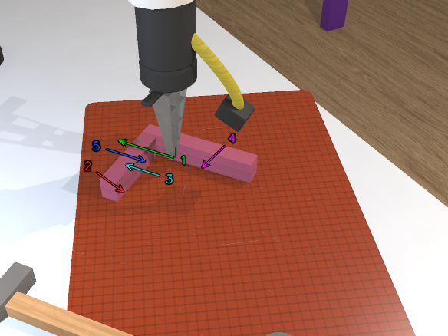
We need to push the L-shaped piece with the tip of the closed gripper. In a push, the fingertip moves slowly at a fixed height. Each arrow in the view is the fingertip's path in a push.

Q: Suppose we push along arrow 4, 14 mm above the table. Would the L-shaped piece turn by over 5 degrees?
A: Yes.
